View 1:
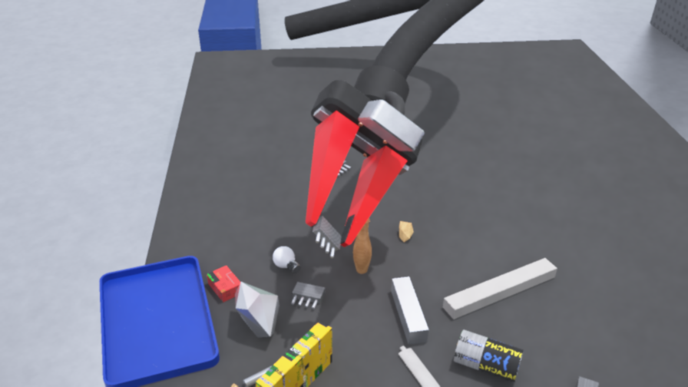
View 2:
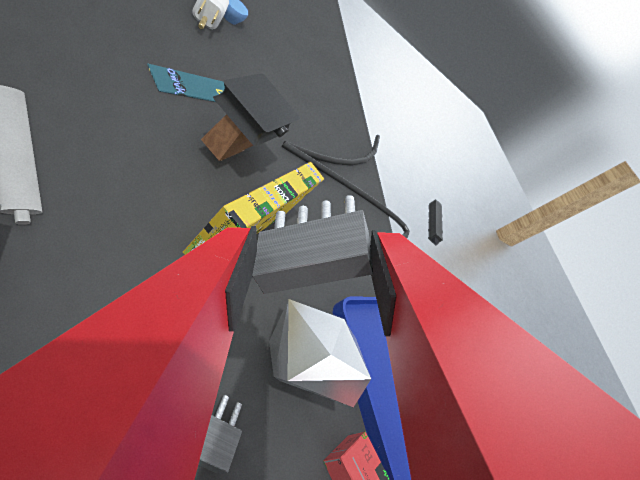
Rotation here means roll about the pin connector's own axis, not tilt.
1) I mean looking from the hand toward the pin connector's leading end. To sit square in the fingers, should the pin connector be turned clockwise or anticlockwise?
Clockwise
